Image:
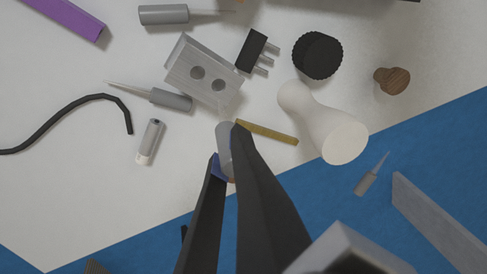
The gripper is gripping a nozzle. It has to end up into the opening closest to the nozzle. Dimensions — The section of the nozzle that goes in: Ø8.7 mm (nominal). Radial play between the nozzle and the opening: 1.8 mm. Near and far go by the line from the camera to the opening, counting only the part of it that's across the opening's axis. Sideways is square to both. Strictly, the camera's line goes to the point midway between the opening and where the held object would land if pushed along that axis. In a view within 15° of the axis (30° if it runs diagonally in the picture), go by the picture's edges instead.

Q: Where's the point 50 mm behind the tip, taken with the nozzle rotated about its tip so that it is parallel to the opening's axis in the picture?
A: [232, 131]

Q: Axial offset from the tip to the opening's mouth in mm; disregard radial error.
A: 15.8 mm

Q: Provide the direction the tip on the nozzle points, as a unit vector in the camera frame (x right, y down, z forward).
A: [-0.18, -0.59, 0.79]

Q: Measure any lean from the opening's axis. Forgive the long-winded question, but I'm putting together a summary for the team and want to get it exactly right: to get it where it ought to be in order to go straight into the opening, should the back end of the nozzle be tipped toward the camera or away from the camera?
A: Toward

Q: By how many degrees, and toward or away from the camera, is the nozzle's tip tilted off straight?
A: 4 degrees, toward the camera.

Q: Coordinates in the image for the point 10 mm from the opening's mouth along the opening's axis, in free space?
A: [220, 90]

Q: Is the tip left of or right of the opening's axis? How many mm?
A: Left, 4.6 mm

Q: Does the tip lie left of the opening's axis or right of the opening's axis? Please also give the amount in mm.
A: Left, 4.6 mm

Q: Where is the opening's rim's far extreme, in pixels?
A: [221, 92]

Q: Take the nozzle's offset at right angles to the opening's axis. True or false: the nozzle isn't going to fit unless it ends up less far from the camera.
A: True

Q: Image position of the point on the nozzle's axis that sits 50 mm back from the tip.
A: [227, 138]

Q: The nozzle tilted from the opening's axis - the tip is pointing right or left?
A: Right

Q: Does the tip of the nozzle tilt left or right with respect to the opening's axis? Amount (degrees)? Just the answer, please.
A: Right, 5°

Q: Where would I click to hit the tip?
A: [219, 100]

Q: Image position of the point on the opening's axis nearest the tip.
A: [222, 92]

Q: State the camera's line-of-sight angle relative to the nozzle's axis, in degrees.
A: 30°

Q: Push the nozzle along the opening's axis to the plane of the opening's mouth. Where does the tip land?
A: [215, 93]

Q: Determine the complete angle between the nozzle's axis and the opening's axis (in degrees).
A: 6°
